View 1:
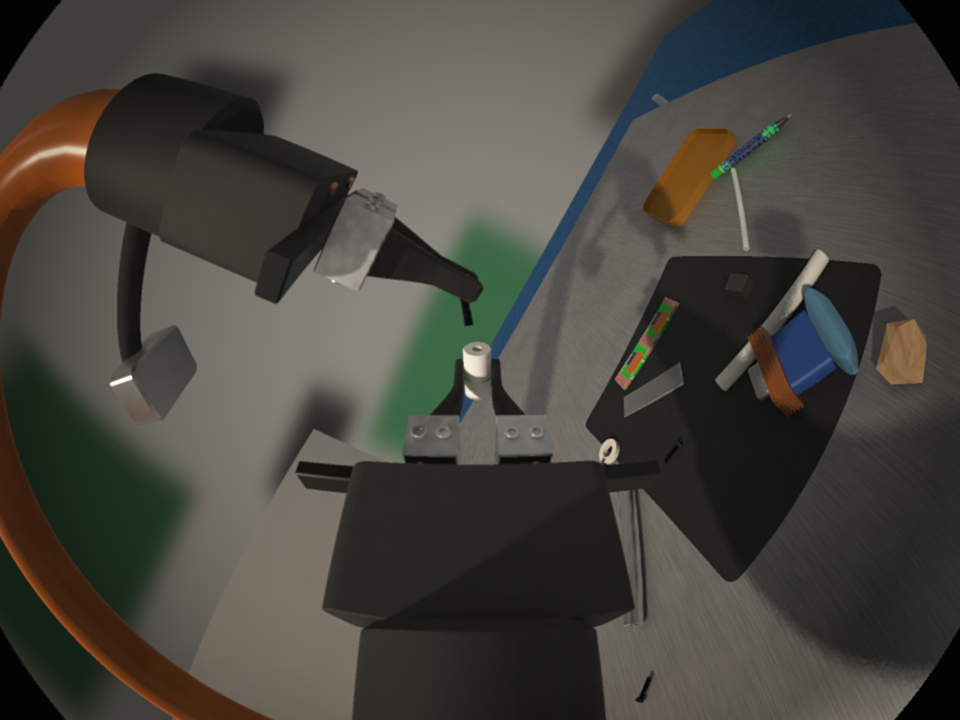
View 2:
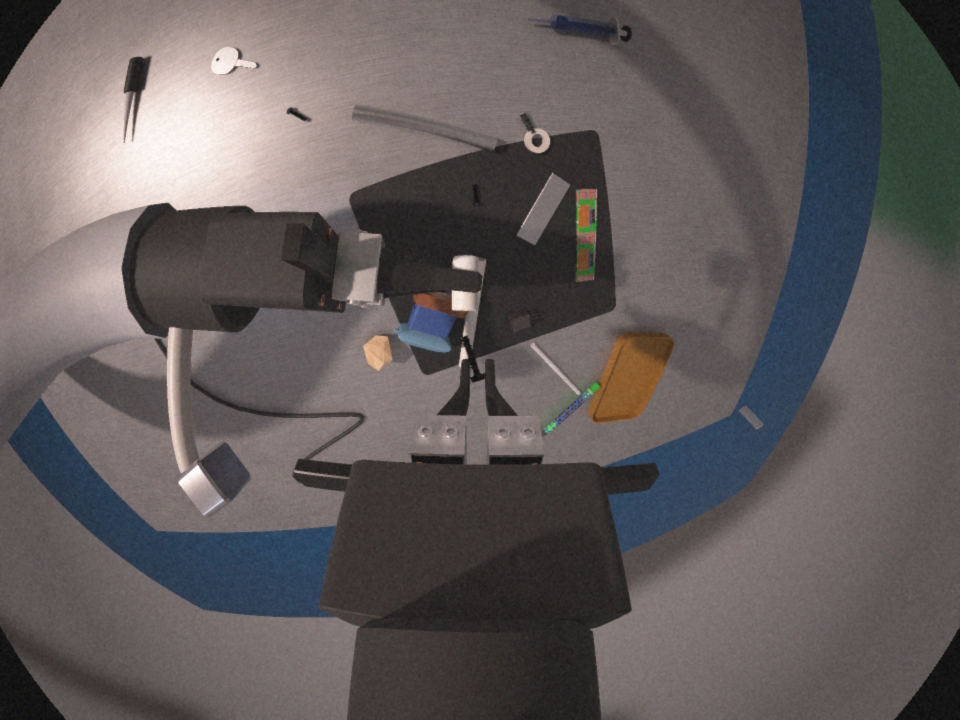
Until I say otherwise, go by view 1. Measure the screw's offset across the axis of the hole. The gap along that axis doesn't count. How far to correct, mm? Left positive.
-2.9 mm
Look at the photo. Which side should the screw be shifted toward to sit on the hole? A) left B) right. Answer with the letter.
B
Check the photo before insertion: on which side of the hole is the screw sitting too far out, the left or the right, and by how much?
The left, 2.9 mm
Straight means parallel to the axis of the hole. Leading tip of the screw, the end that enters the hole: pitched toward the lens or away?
Toward the lens
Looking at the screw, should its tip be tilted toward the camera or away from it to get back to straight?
away
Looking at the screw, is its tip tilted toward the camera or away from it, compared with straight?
toward
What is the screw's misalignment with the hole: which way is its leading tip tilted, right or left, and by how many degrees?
Right, 8 degrees
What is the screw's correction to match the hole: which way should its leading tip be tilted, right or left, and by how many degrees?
Left, 8 degrees
